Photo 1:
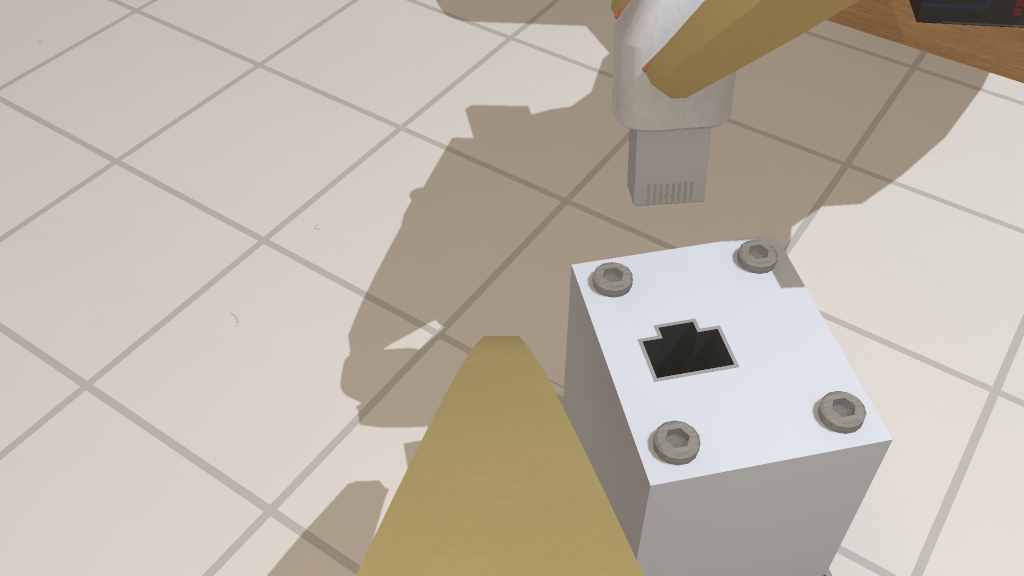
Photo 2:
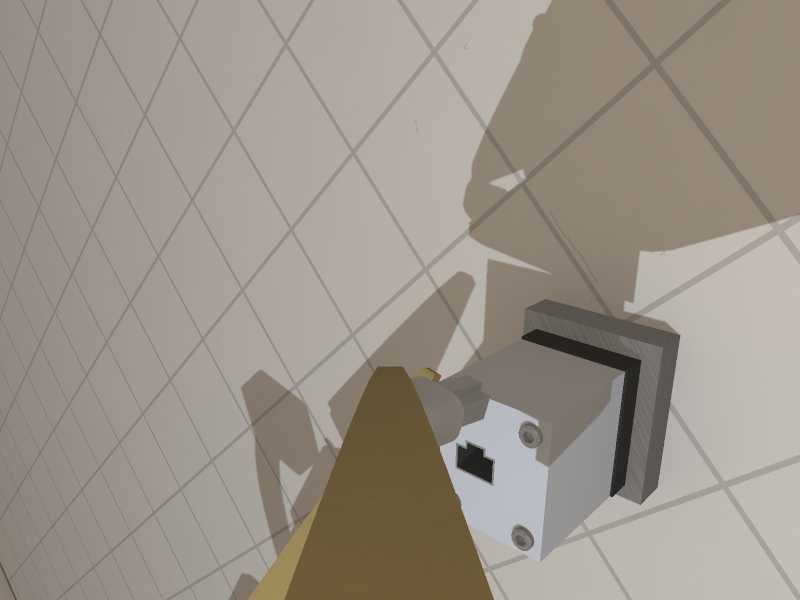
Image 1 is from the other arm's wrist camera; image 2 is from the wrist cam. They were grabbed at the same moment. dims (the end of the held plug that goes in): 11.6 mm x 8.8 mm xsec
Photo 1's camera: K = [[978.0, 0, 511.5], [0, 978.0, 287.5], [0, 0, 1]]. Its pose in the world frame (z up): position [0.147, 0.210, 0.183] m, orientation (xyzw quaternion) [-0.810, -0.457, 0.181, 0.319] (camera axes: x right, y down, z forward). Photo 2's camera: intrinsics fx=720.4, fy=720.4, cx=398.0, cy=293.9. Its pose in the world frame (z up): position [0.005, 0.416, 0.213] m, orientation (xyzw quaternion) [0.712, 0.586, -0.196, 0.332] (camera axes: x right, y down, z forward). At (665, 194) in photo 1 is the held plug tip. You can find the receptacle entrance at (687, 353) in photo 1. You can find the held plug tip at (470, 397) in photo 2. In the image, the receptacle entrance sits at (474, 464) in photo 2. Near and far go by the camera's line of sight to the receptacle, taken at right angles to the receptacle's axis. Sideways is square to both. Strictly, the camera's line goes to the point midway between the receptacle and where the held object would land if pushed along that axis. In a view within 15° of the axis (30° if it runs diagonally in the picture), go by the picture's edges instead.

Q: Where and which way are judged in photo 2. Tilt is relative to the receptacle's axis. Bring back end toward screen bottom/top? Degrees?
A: Toward screen bottom, 7°

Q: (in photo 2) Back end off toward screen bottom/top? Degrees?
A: Toward screen top, 7°

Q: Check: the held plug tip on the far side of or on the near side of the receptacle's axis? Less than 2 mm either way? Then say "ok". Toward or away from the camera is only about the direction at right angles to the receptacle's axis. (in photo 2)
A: Near side

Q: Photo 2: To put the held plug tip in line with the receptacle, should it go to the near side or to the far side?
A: Far side

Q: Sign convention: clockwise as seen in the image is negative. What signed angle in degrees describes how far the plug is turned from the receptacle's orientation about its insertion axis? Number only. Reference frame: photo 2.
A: -8

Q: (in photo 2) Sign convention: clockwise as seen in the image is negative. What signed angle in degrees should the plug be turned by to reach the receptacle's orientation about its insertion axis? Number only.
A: 8

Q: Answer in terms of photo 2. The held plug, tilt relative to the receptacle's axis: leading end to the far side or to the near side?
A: Far side
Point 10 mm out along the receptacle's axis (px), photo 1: (696, 309)
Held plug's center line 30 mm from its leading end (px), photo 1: (676, 19)
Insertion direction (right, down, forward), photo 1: [0.00, 0.68, 0.73]
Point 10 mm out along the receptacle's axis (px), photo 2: (453, 478)
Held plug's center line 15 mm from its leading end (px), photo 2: (434, 408)
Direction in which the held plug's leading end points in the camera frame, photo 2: [0.66, -0.07, 0.75]
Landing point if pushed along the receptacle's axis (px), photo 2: (490, 385)
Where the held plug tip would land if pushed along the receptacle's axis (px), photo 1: (659, 234)

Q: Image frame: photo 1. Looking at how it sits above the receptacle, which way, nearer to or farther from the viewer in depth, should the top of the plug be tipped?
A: Toward the viewer
